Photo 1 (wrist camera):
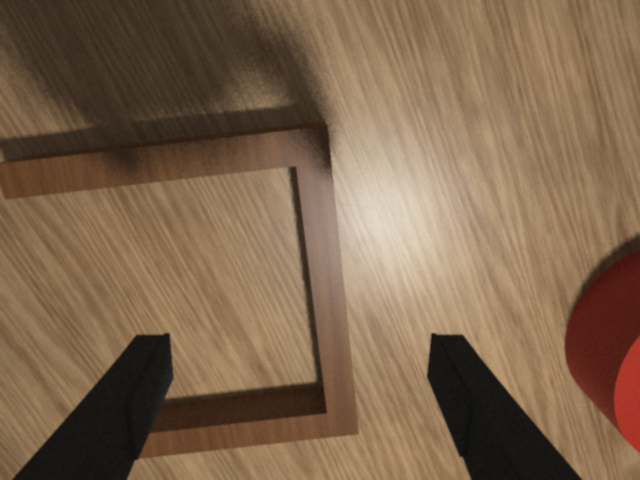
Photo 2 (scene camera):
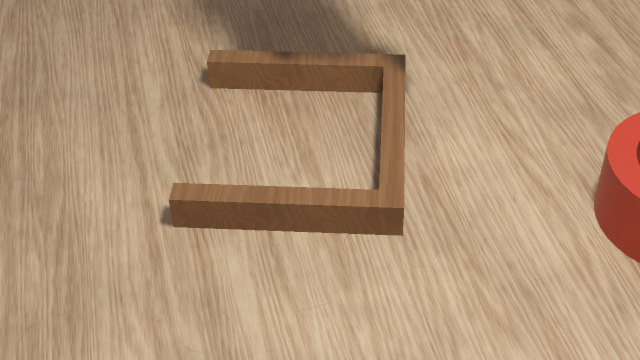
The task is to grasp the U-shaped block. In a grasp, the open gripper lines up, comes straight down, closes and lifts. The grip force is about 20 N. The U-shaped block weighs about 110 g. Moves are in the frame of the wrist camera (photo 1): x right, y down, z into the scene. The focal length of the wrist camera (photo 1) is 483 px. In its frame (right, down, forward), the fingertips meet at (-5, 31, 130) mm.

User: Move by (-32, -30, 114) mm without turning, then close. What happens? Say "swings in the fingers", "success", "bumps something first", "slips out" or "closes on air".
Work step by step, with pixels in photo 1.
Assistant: Open fingertips: (178, 240) and (315, 241)
Their height above the table: 14 mm
Way in: a finger hits the U-shaped block at (318, 235).
Answer: bumps something first

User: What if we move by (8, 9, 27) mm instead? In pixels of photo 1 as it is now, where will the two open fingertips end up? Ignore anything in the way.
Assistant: (222, 362) and (434, 361)

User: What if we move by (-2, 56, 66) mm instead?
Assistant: (217, 456) and (387, 454)

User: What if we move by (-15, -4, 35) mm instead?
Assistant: (158, 320) and (361, 320)

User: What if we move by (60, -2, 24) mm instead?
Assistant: (383, 330) and (597, 330)

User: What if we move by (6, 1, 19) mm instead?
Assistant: (211, 343) and (434, 343)

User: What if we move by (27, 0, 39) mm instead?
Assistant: (283, 328) and (478, 328)

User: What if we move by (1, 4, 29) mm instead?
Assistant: (200, 346) and (410, 346)
